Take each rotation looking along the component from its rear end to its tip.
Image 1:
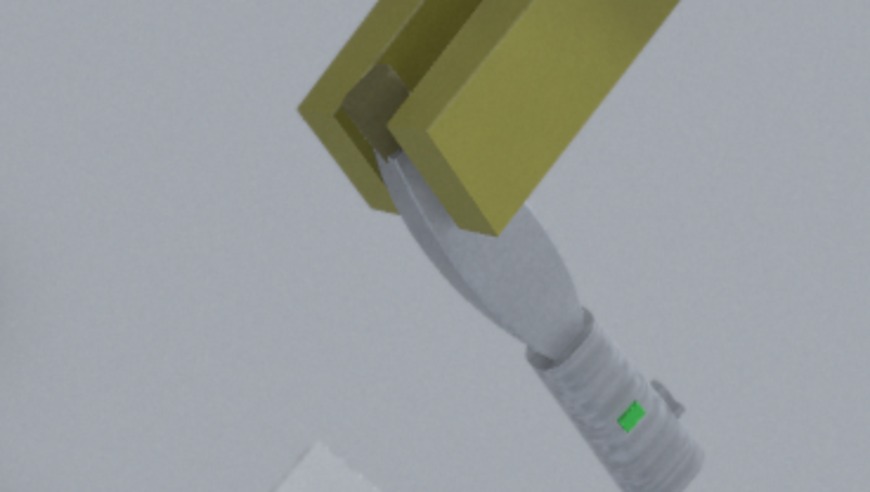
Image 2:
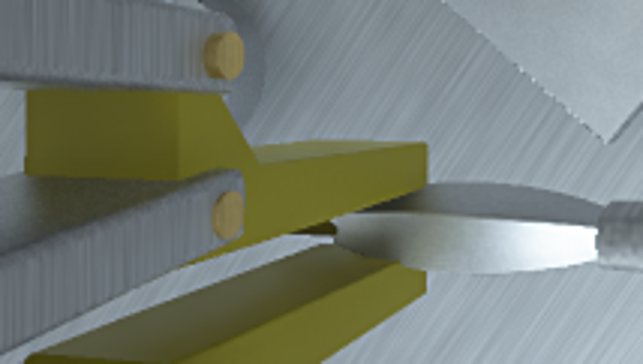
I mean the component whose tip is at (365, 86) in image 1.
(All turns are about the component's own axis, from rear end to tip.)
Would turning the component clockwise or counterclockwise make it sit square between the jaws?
Clockwise
